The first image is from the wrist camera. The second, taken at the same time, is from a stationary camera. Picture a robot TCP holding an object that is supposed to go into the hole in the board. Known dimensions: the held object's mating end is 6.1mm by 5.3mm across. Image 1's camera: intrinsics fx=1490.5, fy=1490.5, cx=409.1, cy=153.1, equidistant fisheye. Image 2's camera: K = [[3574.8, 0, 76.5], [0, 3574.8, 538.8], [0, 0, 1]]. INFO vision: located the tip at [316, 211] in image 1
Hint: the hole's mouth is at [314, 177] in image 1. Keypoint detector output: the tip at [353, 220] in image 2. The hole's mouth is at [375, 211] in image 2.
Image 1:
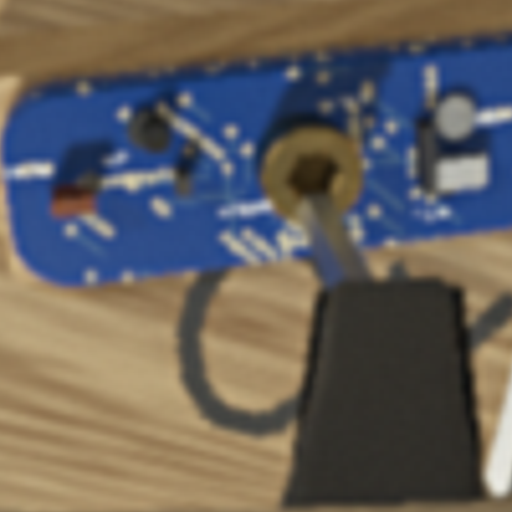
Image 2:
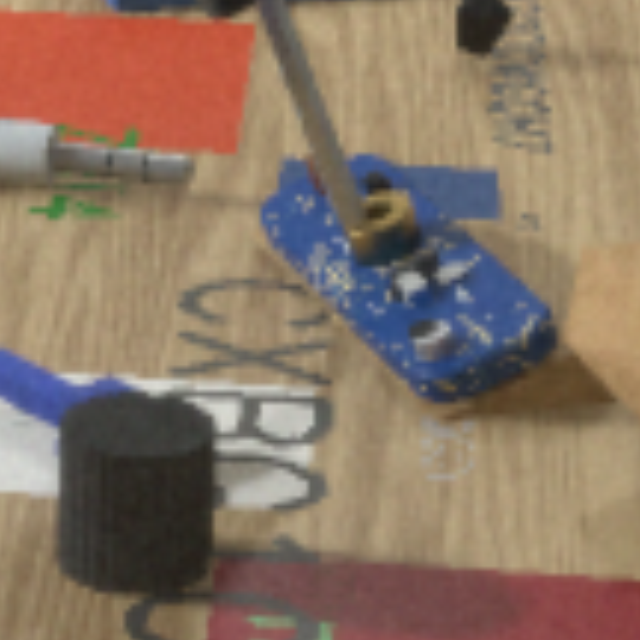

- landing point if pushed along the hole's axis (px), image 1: [316, 211]
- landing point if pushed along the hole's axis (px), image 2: [353, 221]
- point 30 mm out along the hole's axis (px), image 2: [329, 77]
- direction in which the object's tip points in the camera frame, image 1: [-0.22, -0.29, 0.93]
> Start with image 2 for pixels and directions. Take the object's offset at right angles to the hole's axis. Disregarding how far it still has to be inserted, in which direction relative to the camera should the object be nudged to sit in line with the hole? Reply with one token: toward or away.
away
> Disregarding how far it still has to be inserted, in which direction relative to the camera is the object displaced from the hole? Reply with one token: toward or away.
toward
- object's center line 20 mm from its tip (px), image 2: [319, 132]
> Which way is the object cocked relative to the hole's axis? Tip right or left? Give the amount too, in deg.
2° right
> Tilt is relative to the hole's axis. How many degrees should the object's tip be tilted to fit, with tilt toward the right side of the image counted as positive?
-2°
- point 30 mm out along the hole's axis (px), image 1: [363, 251]
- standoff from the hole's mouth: 0.2 mm
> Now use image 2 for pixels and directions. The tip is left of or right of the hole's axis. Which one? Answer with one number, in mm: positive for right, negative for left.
-4.6
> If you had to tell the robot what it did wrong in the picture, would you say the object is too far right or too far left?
I'd say it's too far left.
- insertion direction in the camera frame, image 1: [-0.25, -0.27, 0.93]
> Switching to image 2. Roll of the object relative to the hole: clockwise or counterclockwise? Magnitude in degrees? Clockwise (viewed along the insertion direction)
Hard to tell from this view: probably between 8° clockwise and 19° counterclockwise. I'd look again from closer, or from another side.
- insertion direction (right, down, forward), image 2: [0.33, 0.79, 0.52]
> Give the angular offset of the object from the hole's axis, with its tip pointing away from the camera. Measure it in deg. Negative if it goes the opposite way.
-1
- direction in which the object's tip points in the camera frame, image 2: [0.36, 0.79, 0.50]
